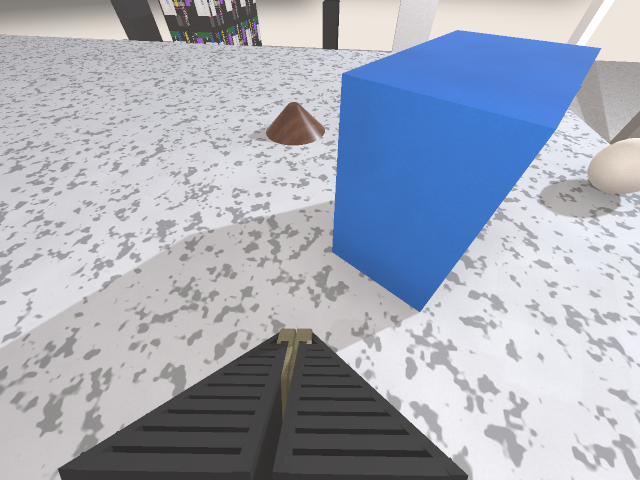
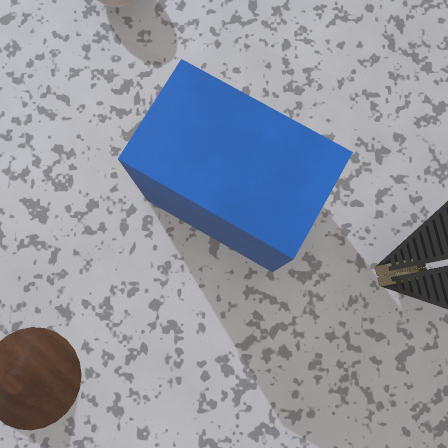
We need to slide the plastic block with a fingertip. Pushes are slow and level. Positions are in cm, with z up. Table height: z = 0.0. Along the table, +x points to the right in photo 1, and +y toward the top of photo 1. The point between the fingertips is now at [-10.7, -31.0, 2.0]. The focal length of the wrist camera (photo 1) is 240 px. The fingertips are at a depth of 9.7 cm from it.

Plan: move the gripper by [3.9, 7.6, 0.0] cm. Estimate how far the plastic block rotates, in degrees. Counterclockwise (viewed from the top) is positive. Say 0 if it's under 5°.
-12

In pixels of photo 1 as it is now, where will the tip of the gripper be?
[368, 218]

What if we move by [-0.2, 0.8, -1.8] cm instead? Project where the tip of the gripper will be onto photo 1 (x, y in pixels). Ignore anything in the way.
[296, 344]

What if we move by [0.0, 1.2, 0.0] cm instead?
[298, 322]
